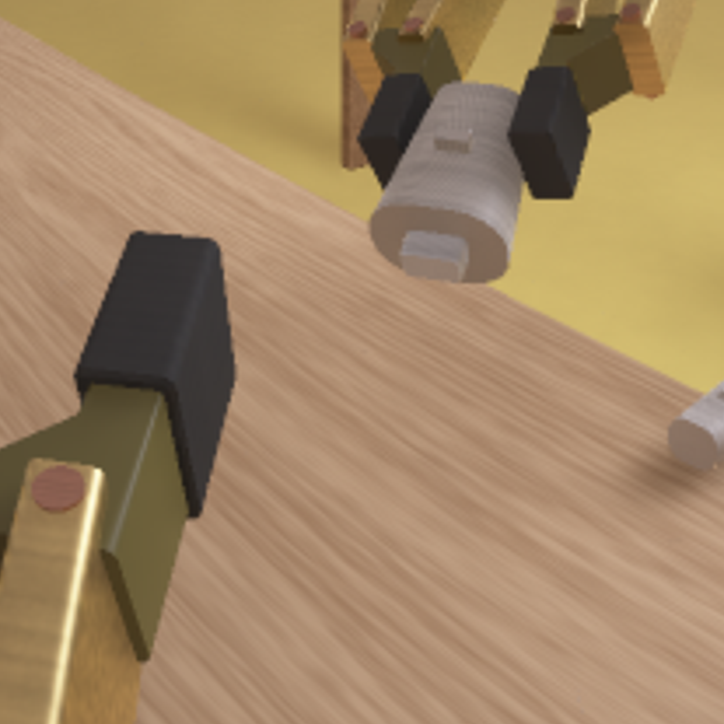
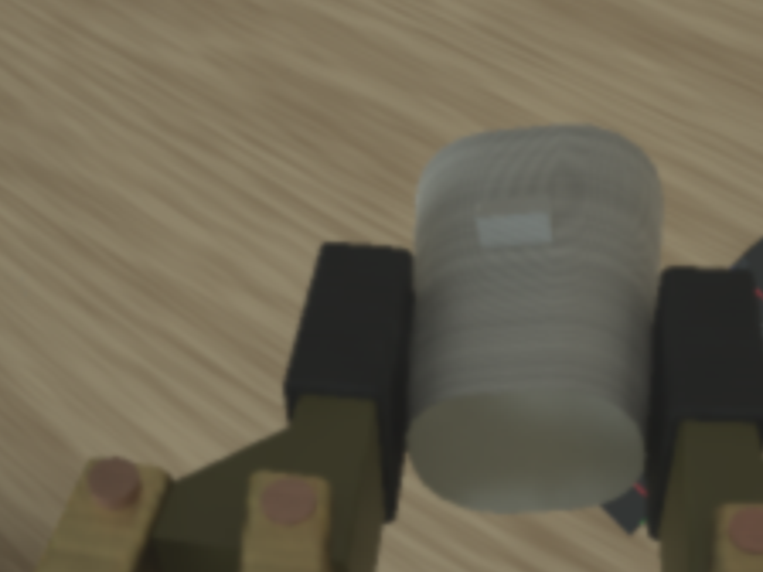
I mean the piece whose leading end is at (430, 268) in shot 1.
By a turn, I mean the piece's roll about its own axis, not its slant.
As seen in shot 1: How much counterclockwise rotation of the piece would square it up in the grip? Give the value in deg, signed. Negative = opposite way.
12
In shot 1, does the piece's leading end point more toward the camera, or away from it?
Toward
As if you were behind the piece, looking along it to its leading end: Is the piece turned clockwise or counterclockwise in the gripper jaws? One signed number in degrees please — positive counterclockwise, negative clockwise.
12
